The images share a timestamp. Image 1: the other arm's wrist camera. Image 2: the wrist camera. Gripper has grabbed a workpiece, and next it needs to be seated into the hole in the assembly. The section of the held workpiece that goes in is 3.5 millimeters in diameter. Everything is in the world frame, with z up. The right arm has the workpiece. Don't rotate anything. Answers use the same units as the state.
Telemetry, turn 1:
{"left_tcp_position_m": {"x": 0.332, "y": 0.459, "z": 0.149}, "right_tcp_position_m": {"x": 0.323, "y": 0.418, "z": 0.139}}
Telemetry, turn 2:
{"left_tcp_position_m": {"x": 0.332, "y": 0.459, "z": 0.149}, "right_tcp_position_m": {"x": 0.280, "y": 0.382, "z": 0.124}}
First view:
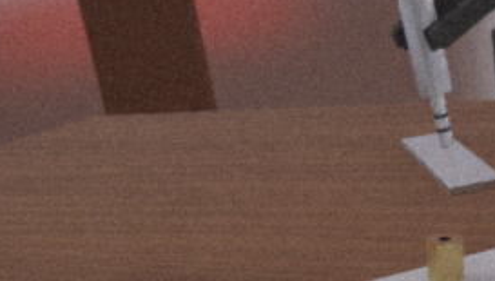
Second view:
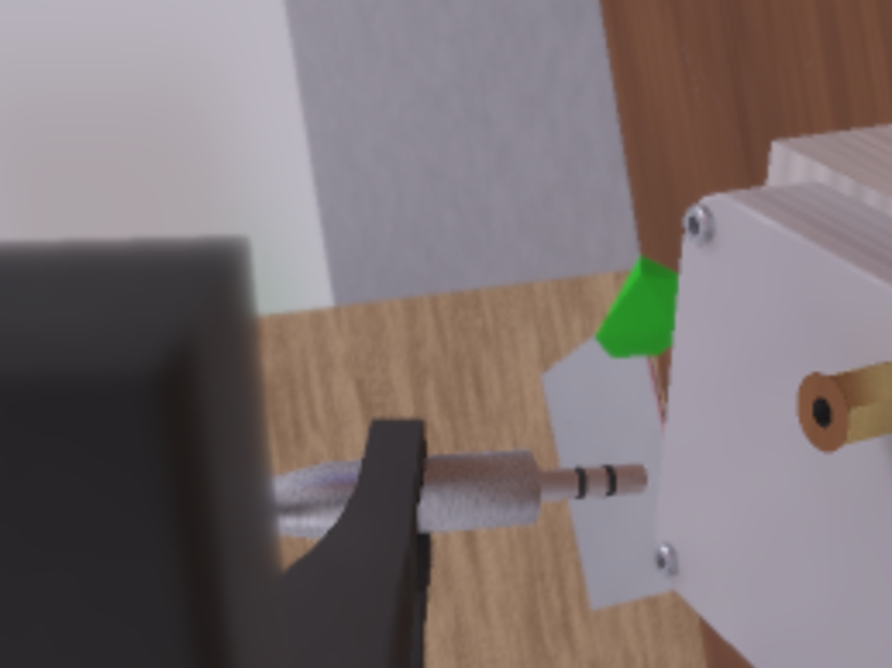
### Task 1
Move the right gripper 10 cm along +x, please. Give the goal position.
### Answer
{"x": 0.380, "y": 0.382, "z": 0.124}
